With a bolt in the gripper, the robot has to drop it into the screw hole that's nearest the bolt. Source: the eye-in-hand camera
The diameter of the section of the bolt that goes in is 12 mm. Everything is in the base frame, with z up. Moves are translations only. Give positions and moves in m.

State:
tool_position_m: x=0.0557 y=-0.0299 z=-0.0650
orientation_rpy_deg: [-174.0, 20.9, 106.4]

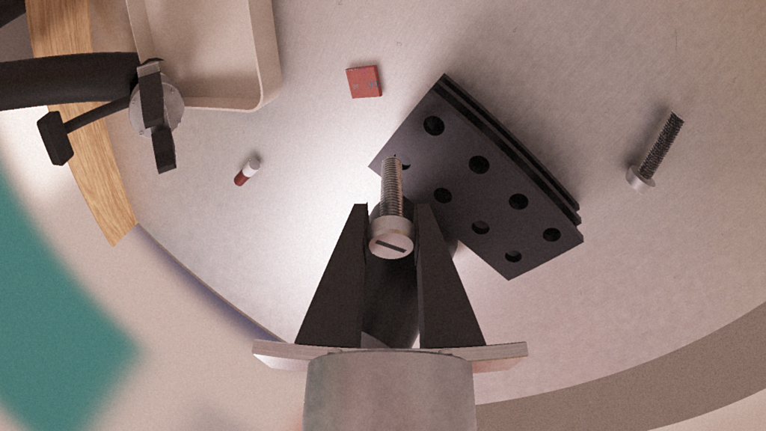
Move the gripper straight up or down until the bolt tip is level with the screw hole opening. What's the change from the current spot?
x=0.0000 y=0.0000 z=-0.0171
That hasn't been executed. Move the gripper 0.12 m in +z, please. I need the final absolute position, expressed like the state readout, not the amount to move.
x=0.0557 y=-0.0299 z=0.0550
